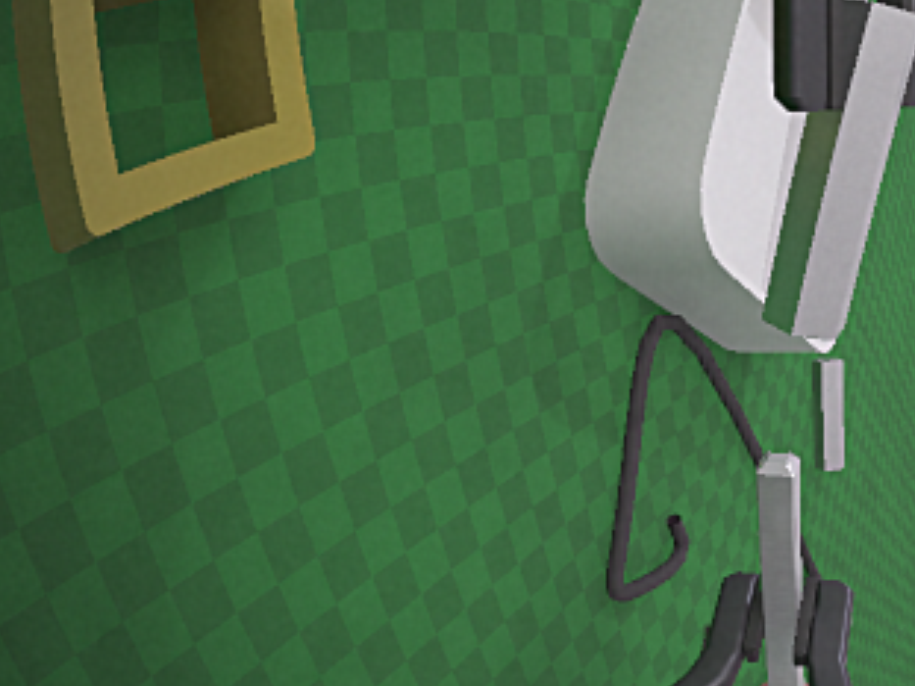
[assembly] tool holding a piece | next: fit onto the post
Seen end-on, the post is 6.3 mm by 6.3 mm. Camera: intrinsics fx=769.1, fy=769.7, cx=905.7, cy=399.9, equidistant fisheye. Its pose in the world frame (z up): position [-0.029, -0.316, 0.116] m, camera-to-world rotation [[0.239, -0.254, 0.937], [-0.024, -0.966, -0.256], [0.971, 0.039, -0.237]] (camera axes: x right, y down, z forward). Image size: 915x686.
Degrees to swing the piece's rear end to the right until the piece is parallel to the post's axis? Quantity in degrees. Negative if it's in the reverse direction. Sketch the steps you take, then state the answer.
Leading end at (803, 324)
30 mm back along its center line: (849, 128)
If it were straight, that would be at (808, 122)
The difference has a component of 41.7 px to the right
At about 7.13 px/mm, that's 41.7 / 7.13 = 5.8 mm
Its rear end leans asin(5.8 / 30) = 11° that way, so its leading end points to the left
Answer: -11

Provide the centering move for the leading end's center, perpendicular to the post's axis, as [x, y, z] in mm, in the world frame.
[-0.9, 0.3, -3.9]

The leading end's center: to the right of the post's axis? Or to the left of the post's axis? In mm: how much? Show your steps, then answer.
Leading end at (803, 324), post at (778, 458)
Gap along the axis ≈ 22.8 mm
Pushed straight on, it lands at (802, 459)
Its miss has a component of 24.5 px to the right
Scale that way ≈ 6.16 px/mm
Offset = 24.5 / 6.16 = 4.0 mm
Answer: 4.0 mm right

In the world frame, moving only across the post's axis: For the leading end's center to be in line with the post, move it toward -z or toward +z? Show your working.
Move to the right ≈ -4.0 mm, along [0.38, -0.06, 0.92]
Move away from the viewer ≈ 0.7 mm, along [0.92, 0.16, -0.37]
z: -4.0 × 0.92 + 0.7 × -0.37 = -3.9 mm
Answer: -z

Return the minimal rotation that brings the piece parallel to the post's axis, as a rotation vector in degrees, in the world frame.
[-11, -2, 3]
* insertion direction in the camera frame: [-0.06, 0.92, 0.39]
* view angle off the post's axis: 62°
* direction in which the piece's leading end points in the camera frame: [-0.25, 0.89, 0.38]
